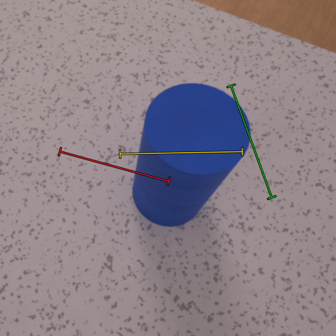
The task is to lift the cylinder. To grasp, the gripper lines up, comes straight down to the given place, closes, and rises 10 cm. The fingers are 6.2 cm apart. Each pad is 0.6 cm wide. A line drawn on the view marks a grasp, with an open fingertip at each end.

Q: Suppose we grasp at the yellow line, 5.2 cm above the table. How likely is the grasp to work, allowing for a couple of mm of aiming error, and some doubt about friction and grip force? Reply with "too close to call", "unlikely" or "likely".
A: likely
